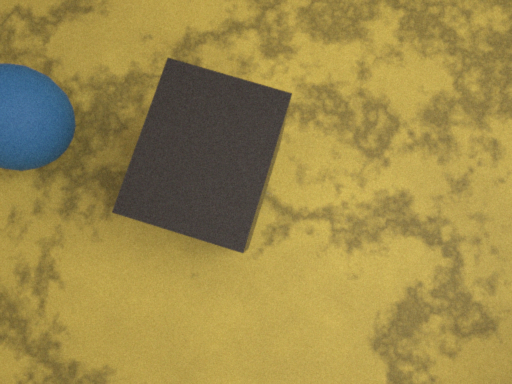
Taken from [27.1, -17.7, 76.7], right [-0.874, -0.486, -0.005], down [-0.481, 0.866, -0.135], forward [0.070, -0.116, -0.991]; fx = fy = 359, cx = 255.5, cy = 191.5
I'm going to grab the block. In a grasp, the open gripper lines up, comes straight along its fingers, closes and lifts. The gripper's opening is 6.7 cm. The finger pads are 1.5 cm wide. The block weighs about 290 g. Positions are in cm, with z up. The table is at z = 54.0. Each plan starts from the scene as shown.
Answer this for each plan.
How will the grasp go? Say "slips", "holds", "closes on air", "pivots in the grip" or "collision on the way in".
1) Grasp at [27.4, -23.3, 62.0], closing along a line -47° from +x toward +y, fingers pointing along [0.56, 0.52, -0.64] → closes on air
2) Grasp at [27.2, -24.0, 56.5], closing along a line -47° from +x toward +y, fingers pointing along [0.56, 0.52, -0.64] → closes on air
